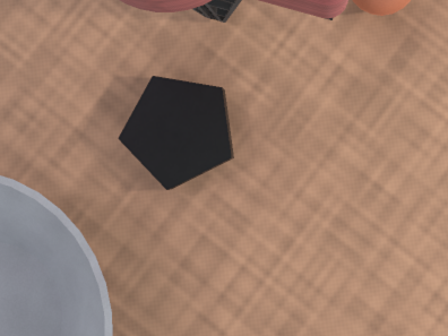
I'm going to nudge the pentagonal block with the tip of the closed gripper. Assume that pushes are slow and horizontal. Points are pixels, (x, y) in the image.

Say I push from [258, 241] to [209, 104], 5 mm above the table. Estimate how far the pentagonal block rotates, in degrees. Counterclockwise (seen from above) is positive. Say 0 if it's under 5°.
49
